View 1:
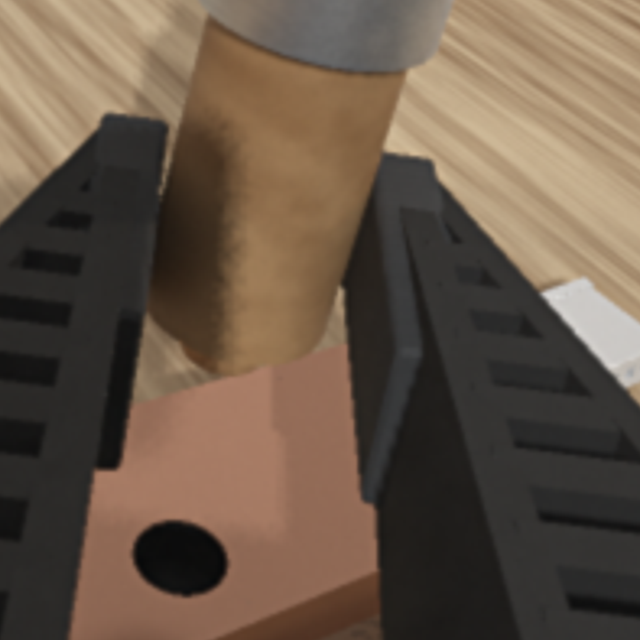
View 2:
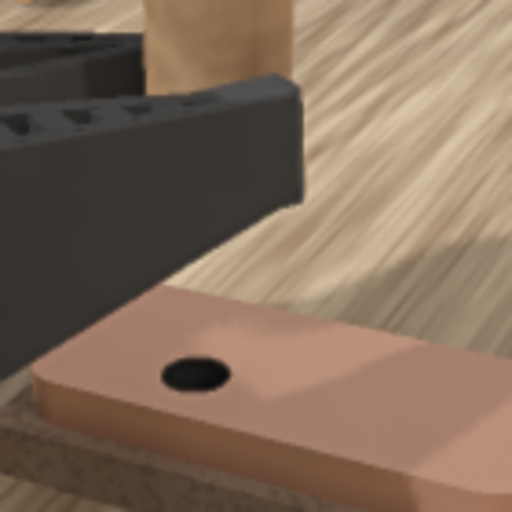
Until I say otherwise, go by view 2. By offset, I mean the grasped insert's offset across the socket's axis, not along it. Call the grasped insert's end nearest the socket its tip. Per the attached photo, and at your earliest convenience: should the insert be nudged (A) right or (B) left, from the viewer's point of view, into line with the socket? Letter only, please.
B
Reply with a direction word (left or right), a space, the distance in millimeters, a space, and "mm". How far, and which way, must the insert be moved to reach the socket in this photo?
left 4 mm
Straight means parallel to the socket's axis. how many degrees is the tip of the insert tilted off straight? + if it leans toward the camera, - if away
-2°
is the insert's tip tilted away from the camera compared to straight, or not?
yes
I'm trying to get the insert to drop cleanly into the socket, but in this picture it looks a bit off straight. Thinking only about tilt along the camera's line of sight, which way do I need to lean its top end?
Away from the camera
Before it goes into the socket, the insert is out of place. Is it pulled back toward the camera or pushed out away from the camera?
Pushed out
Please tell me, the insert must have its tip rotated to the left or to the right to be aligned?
To the right.
